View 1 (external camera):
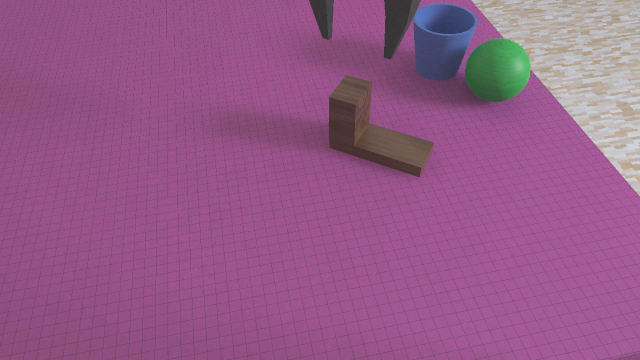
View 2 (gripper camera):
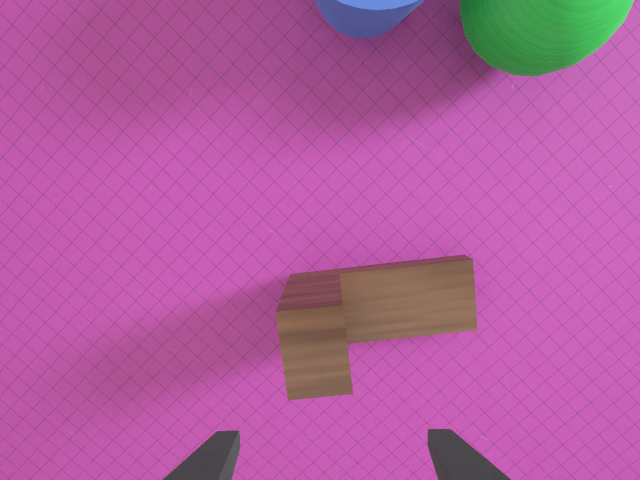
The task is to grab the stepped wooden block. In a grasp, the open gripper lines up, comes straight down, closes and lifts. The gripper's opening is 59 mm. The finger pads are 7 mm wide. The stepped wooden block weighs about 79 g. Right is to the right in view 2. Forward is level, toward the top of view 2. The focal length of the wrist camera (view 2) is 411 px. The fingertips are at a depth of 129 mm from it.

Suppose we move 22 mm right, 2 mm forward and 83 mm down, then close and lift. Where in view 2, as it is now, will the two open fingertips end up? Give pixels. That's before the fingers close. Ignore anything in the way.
(317, 333) and (432, 331)

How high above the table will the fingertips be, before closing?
40 mm

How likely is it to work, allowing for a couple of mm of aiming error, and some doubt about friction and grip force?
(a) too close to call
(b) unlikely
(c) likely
b

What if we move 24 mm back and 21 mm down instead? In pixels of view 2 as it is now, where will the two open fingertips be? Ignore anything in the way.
(253, 462) and (411, 461)

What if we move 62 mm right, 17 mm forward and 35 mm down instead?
(416, 343) and (569, 341)

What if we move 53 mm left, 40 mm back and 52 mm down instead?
(151, 445) and (279, 444)

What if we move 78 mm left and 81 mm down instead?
(122, 337) and (237, 335)

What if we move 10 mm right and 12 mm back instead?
(272, 471) and (457, 470)
